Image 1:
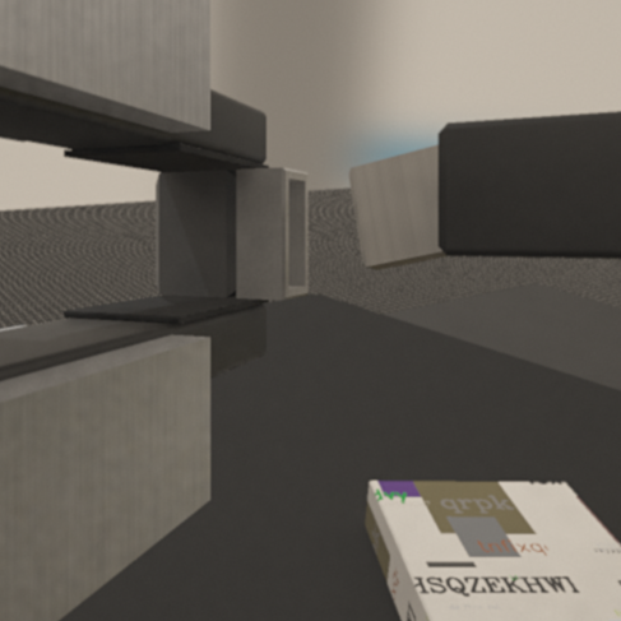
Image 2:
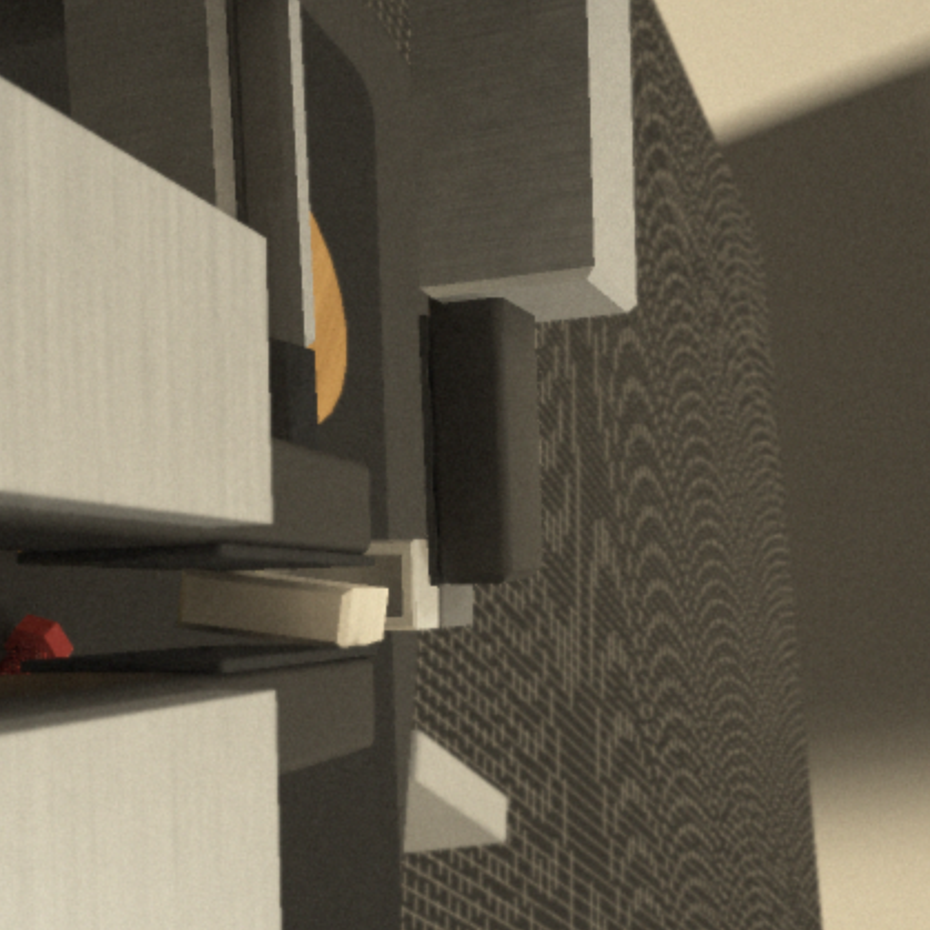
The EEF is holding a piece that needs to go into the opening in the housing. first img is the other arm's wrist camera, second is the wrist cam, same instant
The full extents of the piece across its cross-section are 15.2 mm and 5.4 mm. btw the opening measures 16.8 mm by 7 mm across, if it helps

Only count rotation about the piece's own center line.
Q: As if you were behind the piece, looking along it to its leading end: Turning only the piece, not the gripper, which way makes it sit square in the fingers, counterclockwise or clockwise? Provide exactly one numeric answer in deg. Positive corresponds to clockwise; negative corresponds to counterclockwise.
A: -8
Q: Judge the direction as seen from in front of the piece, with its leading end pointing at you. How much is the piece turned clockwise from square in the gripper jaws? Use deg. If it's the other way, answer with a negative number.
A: -8
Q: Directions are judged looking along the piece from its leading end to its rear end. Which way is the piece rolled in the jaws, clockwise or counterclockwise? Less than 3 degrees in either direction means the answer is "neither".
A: Counterclockwise
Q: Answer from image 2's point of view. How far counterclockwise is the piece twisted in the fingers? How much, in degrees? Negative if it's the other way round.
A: -8
